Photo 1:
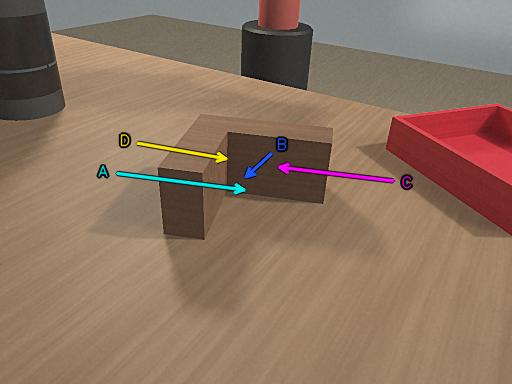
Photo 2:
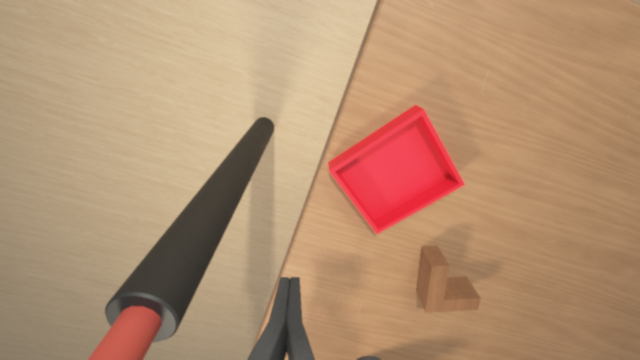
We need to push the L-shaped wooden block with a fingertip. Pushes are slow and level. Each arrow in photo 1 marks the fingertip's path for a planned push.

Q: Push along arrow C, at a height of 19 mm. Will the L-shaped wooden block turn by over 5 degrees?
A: No.
